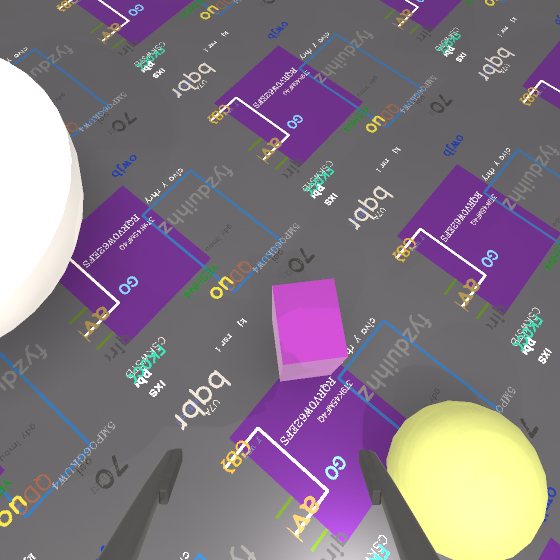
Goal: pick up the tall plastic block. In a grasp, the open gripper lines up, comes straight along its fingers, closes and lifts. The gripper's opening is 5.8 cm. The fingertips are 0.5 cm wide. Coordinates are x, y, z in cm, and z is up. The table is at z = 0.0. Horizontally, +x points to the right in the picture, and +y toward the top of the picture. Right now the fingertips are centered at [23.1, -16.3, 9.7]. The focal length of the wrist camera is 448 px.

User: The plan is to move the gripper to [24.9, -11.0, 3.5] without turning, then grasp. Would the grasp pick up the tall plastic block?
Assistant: Yes

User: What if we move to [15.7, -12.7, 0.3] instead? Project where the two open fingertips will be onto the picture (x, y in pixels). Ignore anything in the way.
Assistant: [83, 379] and [189, 380]

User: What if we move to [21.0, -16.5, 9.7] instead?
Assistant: [118, 462] and [296, 463]
